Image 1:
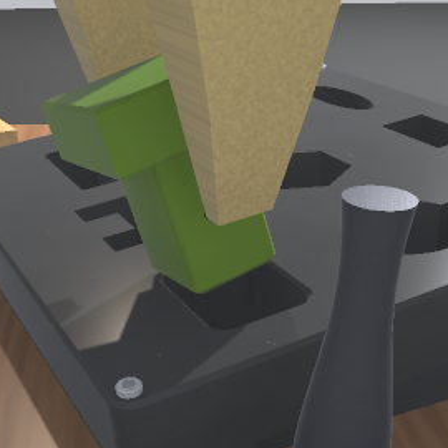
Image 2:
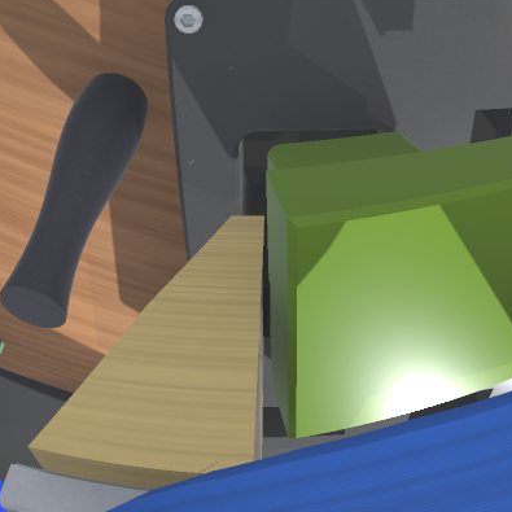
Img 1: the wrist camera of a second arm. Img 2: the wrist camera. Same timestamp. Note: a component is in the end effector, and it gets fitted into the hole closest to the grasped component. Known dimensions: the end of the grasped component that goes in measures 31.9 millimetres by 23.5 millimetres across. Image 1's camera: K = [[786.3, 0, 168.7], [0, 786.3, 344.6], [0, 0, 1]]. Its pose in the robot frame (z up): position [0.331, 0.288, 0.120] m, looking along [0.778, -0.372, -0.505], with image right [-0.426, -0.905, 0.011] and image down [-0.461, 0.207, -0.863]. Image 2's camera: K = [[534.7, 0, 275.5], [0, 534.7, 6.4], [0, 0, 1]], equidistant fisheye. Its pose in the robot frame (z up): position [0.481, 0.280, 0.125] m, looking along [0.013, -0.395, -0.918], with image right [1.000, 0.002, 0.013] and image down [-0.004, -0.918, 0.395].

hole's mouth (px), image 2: (316, 183)
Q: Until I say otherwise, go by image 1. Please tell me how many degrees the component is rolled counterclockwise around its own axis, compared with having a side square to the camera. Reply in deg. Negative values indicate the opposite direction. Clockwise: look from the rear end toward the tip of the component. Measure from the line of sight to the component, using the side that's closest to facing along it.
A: 20
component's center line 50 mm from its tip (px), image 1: (150, 73)
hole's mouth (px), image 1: (231, 284)
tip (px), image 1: (211, 264)
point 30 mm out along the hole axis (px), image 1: (223, 176)
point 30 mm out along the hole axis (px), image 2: (328, 269)
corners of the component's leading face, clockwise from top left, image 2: (271, 148), (398, 134), (393, 213), (273, 231)
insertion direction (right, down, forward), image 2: [-0.01, -0.27, 0.96]
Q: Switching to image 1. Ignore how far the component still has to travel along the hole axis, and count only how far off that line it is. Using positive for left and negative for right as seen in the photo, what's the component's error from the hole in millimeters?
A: +4.8 mm
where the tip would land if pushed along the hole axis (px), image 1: (213, 281)
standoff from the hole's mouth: 5.3 mm
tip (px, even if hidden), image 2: (336, 183)
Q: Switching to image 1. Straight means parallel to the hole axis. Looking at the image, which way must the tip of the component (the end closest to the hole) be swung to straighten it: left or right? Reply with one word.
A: left
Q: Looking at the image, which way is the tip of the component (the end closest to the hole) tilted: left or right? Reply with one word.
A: right
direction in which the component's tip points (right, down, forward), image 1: [0.31, 0.85, 0.43]
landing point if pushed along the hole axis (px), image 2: (333, 171)
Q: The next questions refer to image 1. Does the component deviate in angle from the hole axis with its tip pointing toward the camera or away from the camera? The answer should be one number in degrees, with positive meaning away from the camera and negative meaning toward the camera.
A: -6
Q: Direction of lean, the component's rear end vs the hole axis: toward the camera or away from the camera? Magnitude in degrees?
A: away, 6°
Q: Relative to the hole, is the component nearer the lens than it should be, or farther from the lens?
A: Farther
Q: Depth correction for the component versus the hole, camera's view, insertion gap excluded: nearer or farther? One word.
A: nearer
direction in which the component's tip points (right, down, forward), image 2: [-0.20, -0.13, 0.97]
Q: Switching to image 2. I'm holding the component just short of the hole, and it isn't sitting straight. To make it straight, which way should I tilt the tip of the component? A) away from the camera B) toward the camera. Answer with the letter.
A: B
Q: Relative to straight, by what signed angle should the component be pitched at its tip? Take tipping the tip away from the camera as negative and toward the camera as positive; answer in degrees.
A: +6°
